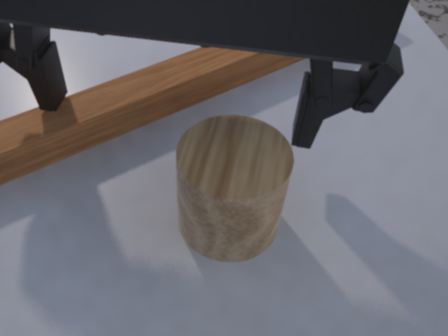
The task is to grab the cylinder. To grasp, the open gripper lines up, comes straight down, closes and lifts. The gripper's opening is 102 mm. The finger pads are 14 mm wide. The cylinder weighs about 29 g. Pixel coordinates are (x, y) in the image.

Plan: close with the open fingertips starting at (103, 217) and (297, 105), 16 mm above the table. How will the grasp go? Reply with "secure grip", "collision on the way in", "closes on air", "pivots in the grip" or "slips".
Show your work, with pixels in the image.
Way in: clear.
The fingers overlap it by 22 mm from their tips.
They meet a corner or a slope.
That's too steep for friction to hold.
Answer: slips
